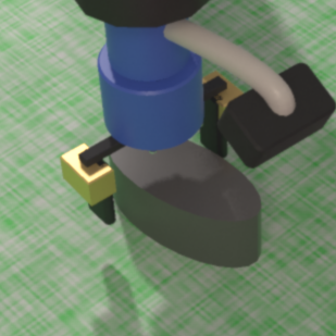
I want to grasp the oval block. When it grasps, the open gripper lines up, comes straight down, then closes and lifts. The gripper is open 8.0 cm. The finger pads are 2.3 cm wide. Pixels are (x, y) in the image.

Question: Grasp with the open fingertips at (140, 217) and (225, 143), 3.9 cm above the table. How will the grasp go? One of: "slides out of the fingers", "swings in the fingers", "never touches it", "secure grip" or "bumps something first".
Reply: secure grip
